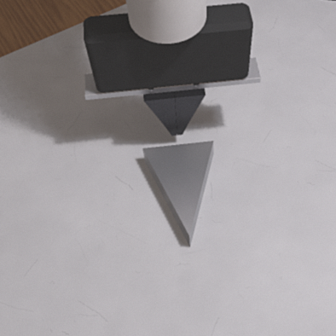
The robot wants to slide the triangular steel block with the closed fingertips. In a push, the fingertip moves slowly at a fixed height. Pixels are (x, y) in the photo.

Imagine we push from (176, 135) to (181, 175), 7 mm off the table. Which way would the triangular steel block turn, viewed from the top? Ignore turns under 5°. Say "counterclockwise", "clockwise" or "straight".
straight

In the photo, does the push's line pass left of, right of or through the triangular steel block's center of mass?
Through it

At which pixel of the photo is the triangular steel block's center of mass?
(182, 179)
